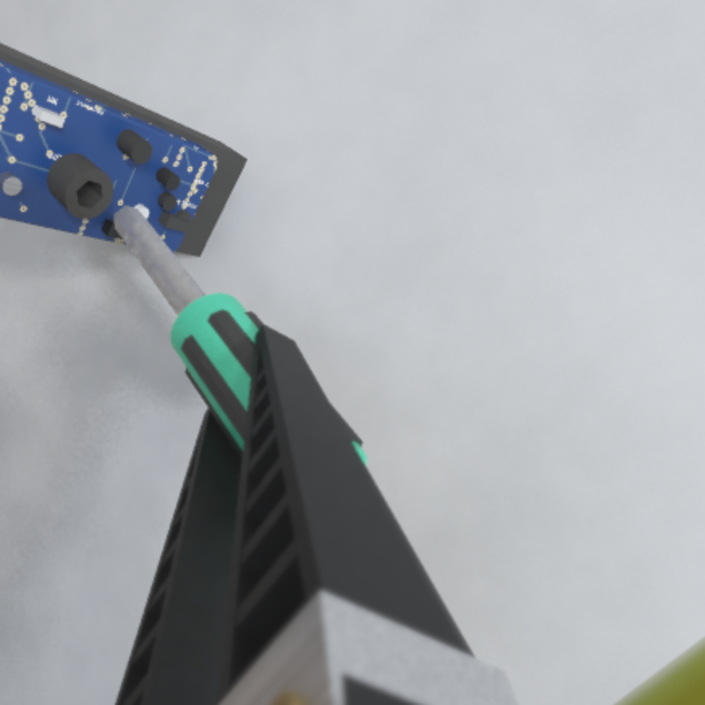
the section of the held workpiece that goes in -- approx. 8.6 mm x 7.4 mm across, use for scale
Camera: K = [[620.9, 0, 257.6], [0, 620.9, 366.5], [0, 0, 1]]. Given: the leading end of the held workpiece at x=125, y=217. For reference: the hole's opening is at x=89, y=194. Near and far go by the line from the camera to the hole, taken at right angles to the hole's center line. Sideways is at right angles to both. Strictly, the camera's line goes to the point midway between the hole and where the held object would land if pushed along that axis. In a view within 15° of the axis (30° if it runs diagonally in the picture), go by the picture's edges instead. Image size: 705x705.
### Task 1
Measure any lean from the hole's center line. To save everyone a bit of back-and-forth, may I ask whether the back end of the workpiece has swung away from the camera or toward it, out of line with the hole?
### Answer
Toward
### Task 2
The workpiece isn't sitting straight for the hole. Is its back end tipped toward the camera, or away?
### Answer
Toward
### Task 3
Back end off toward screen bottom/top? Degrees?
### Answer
Toward screen bottom, 7°
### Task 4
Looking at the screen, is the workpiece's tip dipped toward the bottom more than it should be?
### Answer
No
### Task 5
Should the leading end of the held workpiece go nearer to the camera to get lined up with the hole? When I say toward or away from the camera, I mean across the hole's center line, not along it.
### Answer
Yes
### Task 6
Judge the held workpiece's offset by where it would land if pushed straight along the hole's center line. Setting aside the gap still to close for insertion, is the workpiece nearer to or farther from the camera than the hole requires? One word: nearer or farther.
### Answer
farther
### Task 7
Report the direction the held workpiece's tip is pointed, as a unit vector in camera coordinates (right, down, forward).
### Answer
[-0.50, -0.64, 0.59]
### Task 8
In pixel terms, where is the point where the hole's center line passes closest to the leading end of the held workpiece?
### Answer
x=111, y=214
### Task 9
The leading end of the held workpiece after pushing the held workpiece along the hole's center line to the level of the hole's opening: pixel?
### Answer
x=104, y=198
